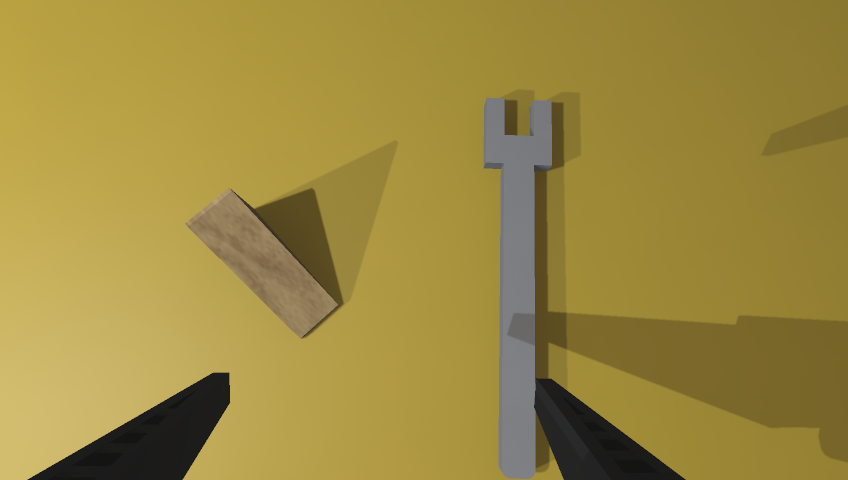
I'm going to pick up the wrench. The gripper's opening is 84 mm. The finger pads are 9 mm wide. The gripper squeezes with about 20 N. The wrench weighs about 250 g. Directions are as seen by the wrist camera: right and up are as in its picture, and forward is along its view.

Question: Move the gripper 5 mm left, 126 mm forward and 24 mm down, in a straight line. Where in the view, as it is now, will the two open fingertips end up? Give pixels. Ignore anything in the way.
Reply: (312, 363) and (473, 366)

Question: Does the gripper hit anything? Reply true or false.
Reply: true

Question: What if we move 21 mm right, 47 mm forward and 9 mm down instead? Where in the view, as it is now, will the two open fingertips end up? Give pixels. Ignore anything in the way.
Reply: (337, 375) and (564, 379)

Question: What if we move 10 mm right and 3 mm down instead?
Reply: (265, 398) and (569, 403)

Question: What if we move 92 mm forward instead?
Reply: (307, 328) and (491, 332)

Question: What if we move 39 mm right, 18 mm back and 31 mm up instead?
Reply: (364, 279) and (712, 288)

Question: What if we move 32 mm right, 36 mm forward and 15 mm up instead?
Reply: (363, 313) and (605, 319)

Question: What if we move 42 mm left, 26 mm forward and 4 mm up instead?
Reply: (129, 352) and (389, 357)

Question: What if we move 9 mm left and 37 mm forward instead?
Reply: (245, 356) and (487, 361)

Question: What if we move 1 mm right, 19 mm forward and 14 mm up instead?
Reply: (256, 323) and (526, 329)
